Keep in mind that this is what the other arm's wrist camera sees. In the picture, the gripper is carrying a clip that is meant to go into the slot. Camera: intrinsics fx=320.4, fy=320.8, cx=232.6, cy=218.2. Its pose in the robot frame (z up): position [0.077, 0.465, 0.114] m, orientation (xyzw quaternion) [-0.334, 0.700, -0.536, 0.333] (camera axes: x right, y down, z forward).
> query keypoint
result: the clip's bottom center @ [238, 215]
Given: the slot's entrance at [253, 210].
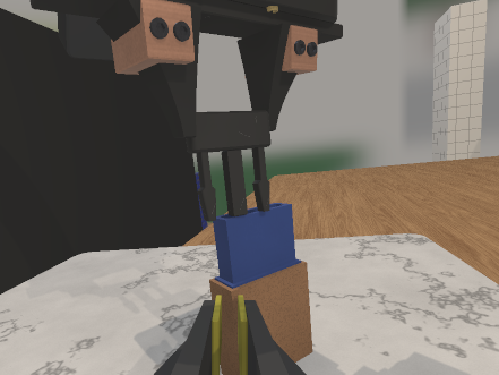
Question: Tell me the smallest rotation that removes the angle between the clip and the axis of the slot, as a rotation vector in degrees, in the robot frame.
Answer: [-2, -3, 0]
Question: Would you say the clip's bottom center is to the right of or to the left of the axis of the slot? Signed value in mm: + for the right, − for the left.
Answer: -8
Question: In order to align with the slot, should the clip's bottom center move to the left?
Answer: No
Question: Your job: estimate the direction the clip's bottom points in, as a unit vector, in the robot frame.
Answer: [-0.04, 0.03, -1.00]
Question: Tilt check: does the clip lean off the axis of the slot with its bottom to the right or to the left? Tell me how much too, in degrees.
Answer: 0 degrees
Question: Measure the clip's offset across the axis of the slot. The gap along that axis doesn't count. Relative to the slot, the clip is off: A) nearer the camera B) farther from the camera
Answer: A
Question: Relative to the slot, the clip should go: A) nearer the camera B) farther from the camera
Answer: B
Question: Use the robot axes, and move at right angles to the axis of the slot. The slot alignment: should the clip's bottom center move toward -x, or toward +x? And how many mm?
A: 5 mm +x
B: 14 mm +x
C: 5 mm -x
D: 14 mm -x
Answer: A
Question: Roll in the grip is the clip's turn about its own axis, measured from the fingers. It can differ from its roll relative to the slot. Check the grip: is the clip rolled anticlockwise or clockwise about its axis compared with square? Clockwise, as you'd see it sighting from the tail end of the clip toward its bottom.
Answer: Clockwise
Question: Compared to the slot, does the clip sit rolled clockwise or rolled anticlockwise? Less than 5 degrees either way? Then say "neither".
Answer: Clockwise
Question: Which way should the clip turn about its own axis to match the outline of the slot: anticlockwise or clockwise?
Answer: Anticlockwise
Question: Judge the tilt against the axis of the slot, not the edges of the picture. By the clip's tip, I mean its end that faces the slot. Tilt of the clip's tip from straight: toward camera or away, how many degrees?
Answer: Toward, 3°
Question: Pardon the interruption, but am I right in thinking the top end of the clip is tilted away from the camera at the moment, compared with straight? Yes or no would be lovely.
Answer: Yes
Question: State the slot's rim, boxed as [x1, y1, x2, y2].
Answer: [219, 203, 284, 218]
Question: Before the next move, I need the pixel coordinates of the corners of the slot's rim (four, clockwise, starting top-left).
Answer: [219, 216], [275, 203], [284, 204], [227, 218]
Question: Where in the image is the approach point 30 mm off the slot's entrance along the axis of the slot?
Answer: [247, 148]
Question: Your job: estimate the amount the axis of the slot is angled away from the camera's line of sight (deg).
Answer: 79 degrees
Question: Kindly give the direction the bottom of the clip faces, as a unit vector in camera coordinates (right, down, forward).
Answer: [0.11, 0.98, 0.15]
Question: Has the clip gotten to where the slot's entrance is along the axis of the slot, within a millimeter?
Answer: Yes
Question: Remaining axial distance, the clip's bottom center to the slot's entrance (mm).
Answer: 1 mm
